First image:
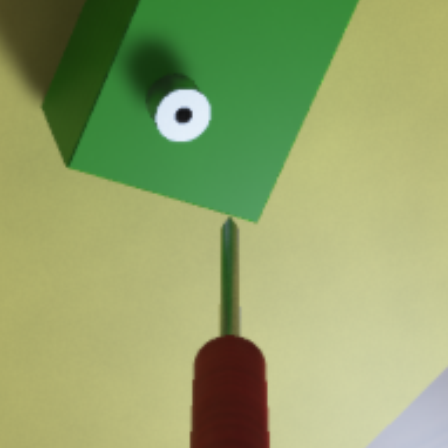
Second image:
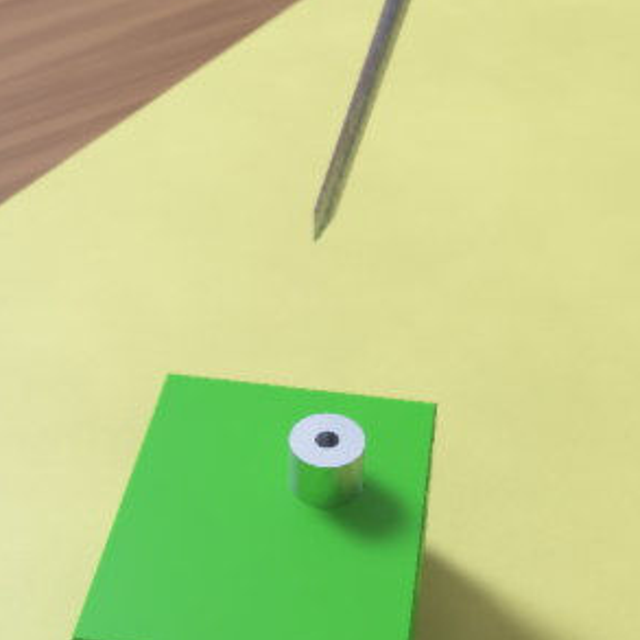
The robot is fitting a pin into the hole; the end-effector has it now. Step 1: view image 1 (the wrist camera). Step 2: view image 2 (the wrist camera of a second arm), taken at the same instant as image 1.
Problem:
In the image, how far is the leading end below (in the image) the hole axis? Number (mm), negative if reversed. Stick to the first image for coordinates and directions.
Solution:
6
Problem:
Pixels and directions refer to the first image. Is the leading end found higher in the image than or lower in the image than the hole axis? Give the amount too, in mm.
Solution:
6 mm lower
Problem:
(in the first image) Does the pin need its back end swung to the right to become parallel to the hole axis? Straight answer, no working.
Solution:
yes
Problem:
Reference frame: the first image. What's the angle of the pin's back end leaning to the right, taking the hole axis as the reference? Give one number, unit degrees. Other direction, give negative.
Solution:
-17
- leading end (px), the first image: (229, 217)
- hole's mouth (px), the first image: (183, 115)
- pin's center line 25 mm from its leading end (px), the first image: (229, 300)
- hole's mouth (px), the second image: (327, 439)
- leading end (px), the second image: (314, 241)
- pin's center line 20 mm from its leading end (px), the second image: (364, 98)
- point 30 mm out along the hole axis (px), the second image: (331, 254)
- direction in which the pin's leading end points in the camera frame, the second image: [-0.28, 0.82, 0.50]
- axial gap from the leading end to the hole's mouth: 28 mm
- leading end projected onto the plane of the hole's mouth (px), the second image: (312, 408)
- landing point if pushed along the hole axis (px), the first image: (185, 148)
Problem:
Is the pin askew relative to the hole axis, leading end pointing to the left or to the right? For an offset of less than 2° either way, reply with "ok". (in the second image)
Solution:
left
